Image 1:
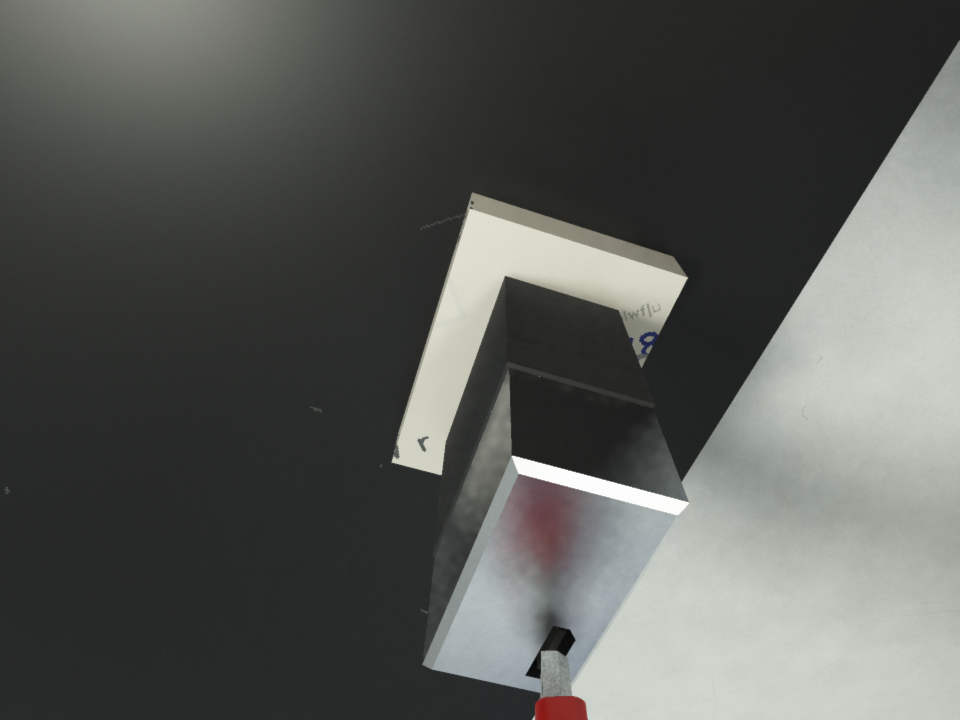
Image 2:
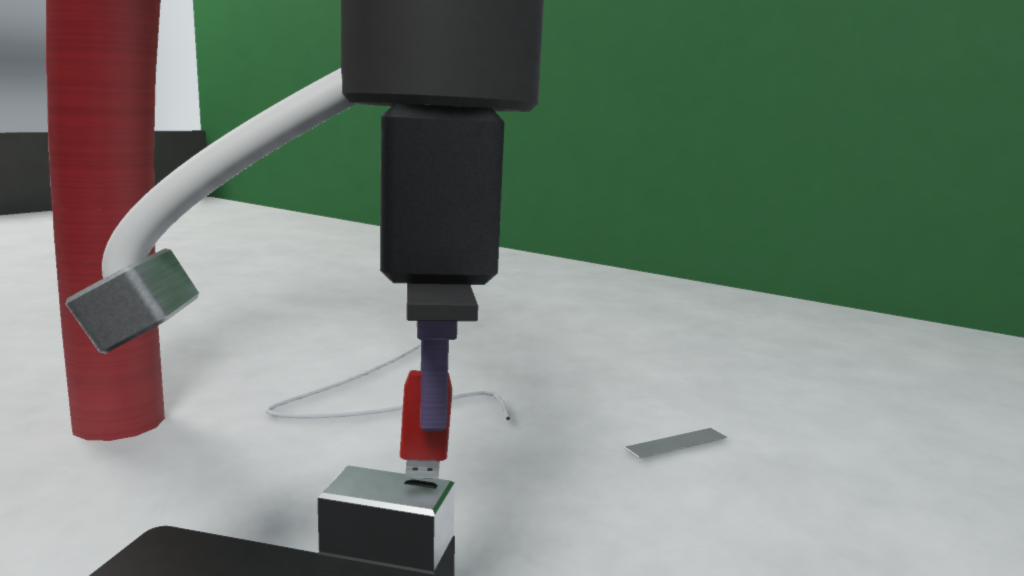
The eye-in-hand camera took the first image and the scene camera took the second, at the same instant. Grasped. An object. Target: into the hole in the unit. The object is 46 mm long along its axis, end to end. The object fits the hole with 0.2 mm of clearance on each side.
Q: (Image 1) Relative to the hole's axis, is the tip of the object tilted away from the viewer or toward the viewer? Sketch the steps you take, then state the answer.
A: If it were straight, the object would be seen about 56° from end-on
It's seen about 60° from end-on
Its back end leans 60 - 56 = 4° away from the viewer, so its tip points toward the viewer
So: toward

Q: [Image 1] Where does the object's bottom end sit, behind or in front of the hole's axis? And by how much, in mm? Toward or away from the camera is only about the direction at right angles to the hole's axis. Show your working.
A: Image 1: tip at [553, 673], hole at [552, 654]
Image 2: tip at [421, 475], hole at [421, 483]
Let g be the gap along the axis, d the offset away from image 1's camera, and s the offset to the right in image 1
s ≈ 0.0 mm
In image 1 it looks 3.0 mm out along the axis: 0.82 g + 0.58 d = 3.0
In image 2 it looks 0.2 mm across the axis (right is positive): 1.0 d - 0.08 s = 0.2
Solving: g = 3.5 mm, d = 0.2 mm
So: behind, 0.2 mm

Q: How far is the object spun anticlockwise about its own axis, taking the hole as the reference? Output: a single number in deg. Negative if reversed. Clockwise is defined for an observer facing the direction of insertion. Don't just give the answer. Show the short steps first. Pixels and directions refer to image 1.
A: Across its tip, its midline runs from [540, 674] to [567, 673]
Matched to the hole, that would run from [541, 671] to [566, 676]
So it's rolled about 20° anticlockwise
So: 20
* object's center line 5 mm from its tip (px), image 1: [556, 703]
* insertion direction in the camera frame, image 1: [0.02, -0.49, 0.87]
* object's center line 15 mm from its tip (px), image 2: [424, 443]
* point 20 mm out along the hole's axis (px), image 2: [421, 440]
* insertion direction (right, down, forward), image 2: [-0.04, 0.97, 0.24]
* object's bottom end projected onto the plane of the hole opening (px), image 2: [421, 483]
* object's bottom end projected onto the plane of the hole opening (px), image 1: [552, 655]
